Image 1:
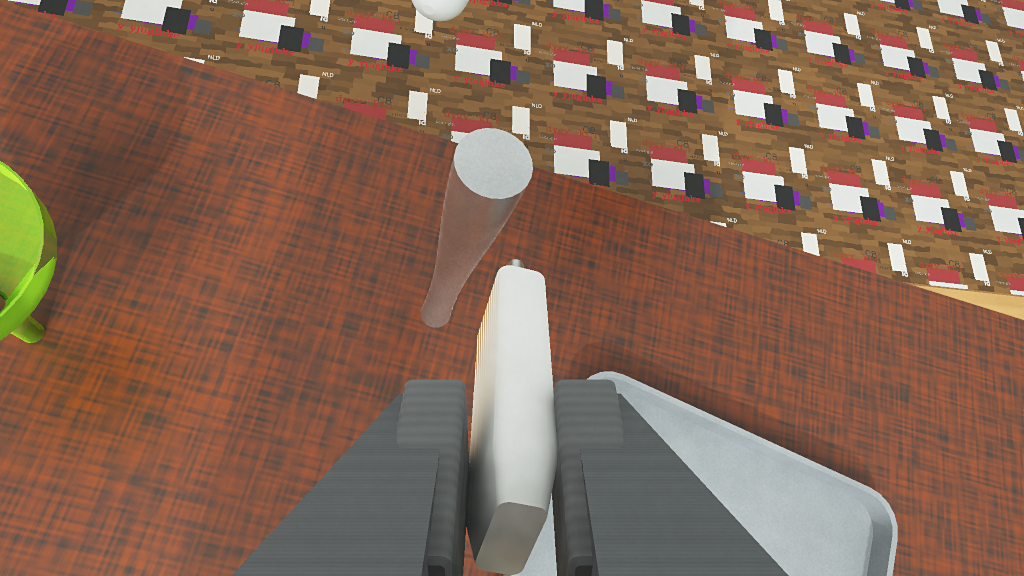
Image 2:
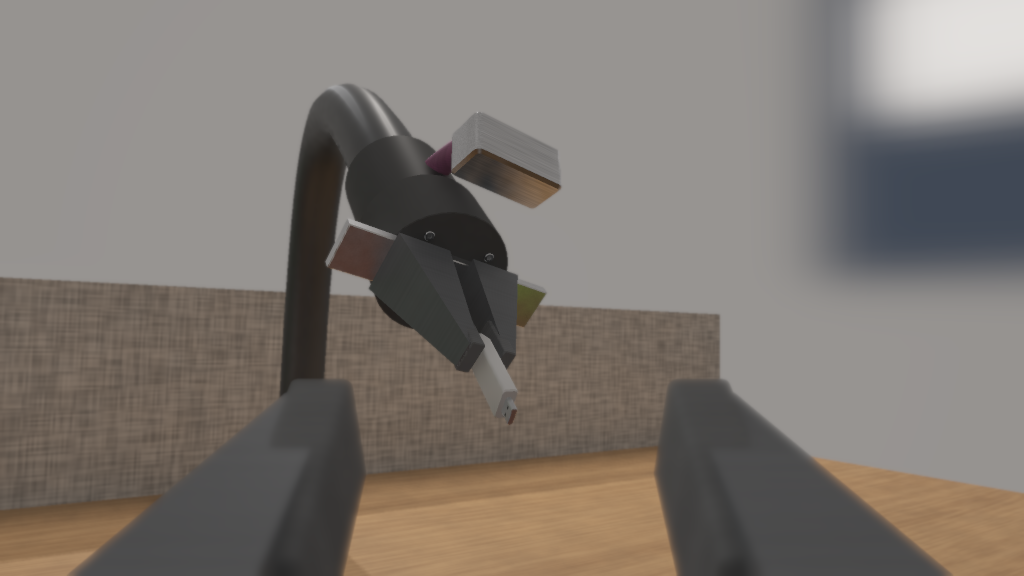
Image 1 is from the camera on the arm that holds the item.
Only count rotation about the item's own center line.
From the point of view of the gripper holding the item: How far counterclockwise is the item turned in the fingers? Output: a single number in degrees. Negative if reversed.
-16
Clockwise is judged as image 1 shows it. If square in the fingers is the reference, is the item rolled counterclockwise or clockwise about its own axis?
Clockwise
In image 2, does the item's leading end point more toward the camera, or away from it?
Toward
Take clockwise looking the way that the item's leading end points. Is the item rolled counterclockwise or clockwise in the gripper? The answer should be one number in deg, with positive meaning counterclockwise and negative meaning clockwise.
-16
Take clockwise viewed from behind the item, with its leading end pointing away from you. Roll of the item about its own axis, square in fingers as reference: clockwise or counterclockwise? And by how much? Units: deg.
Clockwise, 16 degrees
